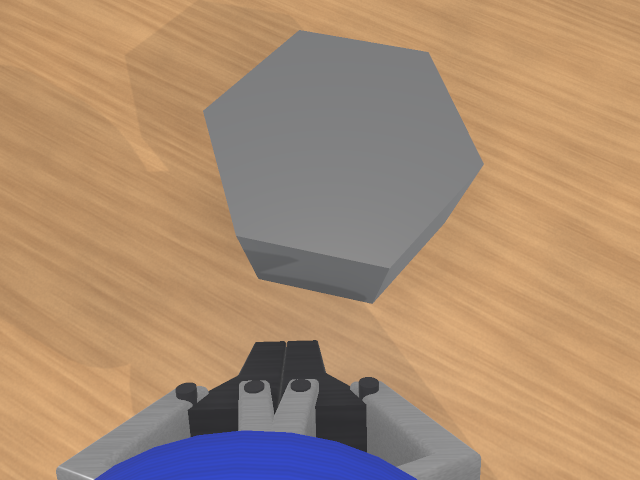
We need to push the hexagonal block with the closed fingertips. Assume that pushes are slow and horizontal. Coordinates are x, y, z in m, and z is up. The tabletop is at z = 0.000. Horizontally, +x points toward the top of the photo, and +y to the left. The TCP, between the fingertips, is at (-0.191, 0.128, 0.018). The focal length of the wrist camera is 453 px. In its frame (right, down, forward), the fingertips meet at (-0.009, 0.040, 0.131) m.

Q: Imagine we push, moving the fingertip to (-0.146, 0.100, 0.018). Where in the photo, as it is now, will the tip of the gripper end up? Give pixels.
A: (379, 234)

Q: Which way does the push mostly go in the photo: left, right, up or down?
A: up

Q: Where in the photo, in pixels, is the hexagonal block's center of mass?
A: (337, 173)

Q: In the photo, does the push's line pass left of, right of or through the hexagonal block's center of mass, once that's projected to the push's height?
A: Right of it

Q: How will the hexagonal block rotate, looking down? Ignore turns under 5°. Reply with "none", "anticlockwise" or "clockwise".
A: anticlockwise

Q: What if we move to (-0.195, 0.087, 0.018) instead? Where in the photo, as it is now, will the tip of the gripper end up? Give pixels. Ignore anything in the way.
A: (429, 397)
